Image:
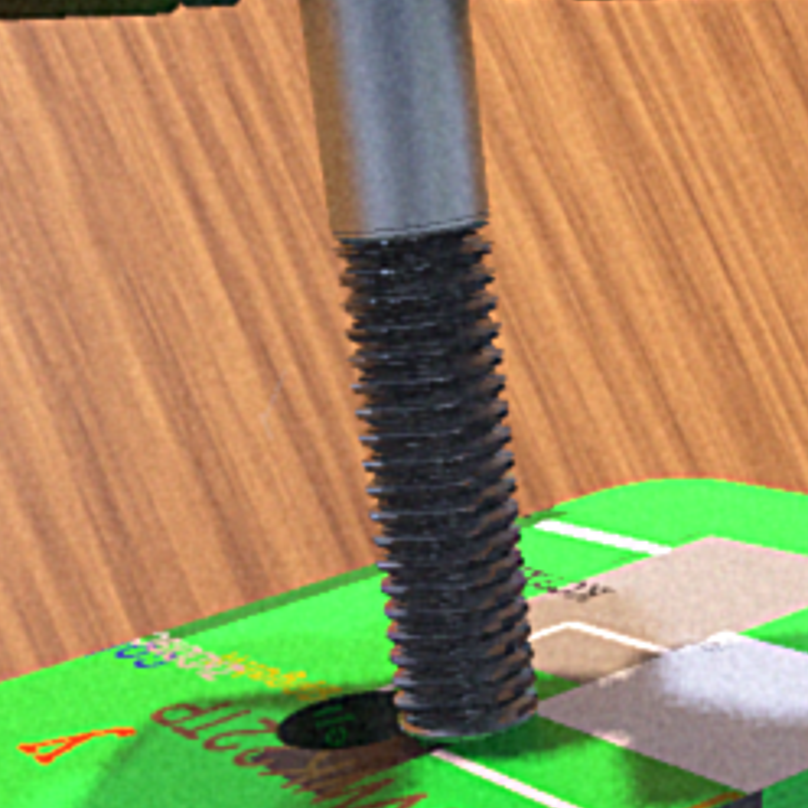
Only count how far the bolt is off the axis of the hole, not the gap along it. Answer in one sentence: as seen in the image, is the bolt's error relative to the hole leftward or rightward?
Its error is rightward.

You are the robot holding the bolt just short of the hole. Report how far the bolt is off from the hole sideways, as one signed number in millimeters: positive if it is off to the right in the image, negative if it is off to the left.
+4.7 mm

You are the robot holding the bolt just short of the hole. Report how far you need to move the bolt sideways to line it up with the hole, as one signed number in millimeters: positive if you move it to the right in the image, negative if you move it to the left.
-4.7 mm

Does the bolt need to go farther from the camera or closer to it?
Farther from the camera, by 2.8 mm.

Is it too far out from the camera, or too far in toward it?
Too far in toward the camera, 2.8 mm.

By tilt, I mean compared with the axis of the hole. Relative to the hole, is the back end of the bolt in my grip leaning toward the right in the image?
Yes

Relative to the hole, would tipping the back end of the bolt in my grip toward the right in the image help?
No

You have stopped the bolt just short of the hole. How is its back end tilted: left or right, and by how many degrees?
Right, 2°
